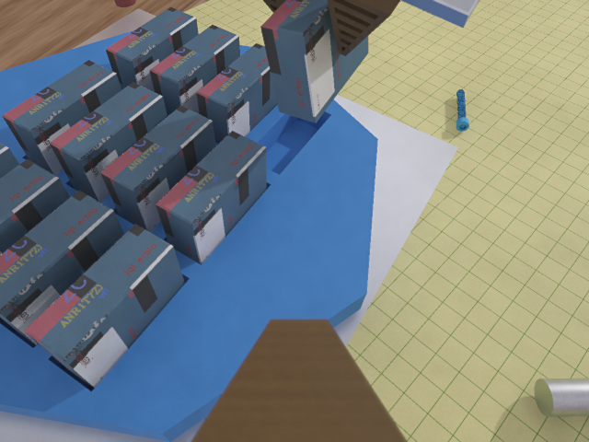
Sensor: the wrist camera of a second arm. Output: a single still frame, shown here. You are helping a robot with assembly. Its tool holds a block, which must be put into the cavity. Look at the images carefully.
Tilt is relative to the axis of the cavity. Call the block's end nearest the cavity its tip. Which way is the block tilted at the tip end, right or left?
Right
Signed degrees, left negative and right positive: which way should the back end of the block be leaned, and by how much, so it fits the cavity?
+11°
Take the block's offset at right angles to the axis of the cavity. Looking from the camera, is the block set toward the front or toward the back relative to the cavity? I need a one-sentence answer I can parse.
It is set toward the front.
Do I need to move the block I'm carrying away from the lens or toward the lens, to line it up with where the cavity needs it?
I need to move it away from the lens.
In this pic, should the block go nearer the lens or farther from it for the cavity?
Farther
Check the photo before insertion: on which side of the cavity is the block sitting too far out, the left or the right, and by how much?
The right, 15.3 mm
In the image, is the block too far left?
No
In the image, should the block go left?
Yes
